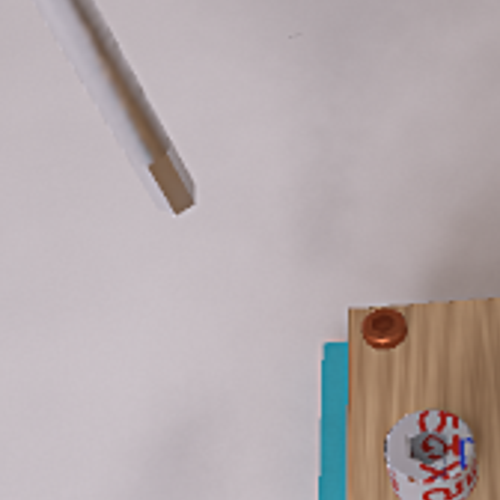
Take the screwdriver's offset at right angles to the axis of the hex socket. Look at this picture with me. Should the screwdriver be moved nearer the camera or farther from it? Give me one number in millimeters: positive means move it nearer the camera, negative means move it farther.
+19 mm
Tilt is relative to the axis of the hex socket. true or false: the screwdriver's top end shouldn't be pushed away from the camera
false
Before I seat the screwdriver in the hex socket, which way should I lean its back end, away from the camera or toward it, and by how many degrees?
Away from the camera, by 9 degrees.
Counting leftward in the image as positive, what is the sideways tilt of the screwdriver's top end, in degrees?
6°
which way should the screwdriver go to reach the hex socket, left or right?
right
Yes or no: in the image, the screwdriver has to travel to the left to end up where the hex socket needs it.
No
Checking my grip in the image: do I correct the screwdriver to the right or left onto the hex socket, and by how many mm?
Right, 22 mm
